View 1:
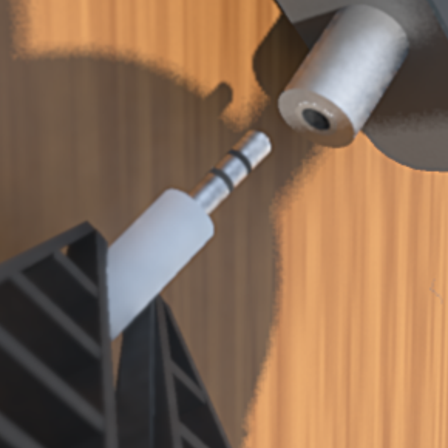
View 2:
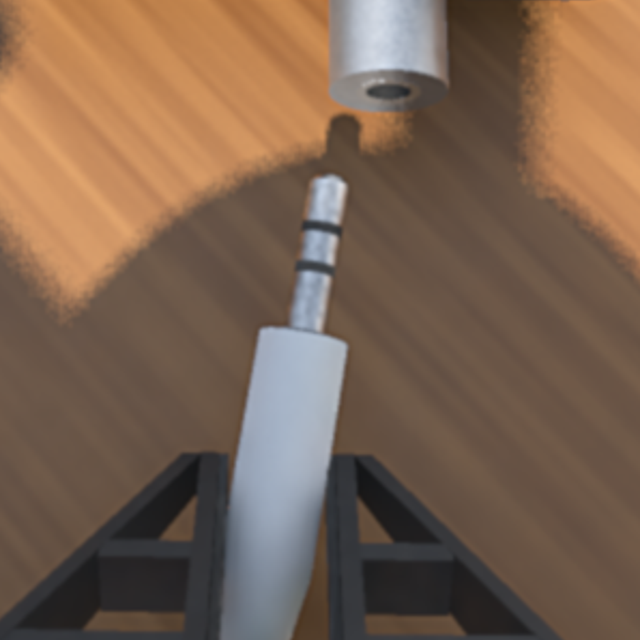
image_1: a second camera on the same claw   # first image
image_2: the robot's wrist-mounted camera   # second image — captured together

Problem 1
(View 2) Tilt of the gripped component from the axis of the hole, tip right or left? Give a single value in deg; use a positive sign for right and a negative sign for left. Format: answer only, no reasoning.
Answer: +9

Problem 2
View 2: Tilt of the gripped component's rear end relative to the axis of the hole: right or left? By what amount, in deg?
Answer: left, 9°

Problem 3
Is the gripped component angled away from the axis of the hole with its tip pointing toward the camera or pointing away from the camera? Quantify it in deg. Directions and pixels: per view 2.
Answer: toward, 2°

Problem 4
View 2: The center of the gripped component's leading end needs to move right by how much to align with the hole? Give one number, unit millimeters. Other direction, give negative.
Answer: +5

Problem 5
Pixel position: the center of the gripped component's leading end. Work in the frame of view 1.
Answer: [261, 139]

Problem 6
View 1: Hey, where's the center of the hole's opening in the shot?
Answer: [316, 119]

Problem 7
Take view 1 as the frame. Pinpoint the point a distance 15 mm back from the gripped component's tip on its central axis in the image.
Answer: [183, 219]

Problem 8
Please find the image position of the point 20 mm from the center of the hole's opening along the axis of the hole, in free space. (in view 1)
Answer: [236, 241]

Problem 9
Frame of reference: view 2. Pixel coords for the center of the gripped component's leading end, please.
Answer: [330, 178]

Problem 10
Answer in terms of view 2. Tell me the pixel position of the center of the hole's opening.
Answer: [388, 91]

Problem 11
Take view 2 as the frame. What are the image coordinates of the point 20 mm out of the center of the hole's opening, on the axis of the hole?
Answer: [392, 313]

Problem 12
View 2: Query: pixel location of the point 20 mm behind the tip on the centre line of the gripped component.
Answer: [291, 410]

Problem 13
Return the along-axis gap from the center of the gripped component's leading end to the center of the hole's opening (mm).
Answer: 8 mm

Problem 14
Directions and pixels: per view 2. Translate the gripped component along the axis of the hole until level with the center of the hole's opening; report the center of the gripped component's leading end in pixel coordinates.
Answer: [330, 91]

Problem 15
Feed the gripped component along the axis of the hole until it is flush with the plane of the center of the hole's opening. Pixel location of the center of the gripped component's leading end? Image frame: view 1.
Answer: [294, 89]
